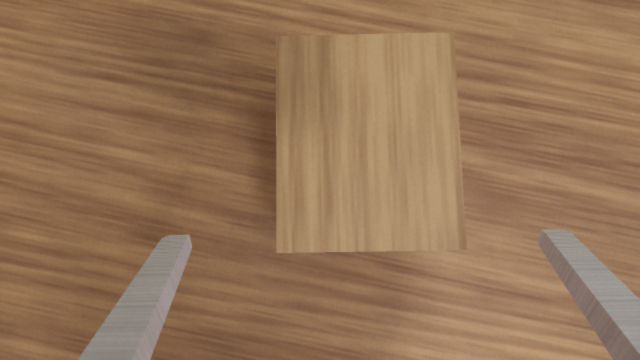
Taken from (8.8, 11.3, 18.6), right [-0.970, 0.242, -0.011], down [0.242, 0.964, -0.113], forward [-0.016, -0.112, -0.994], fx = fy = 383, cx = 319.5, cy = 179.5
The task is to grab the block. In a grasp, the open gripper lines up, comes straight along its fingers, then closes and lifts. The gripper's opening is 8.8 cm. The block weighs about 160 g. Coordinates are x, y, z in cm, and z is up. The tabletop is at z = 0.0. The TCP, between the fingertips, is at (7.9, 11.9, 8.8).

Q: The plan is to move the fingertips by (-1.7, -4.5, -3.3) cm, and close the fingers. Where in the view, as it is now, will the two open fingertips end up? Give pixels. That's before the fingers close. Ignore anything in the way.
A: (245, 100) and (495, 95)

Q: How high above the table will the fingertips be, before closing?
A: 5.5 cm

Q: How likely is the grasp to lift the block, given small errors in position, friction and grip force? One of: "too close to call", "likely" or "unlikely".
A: likely
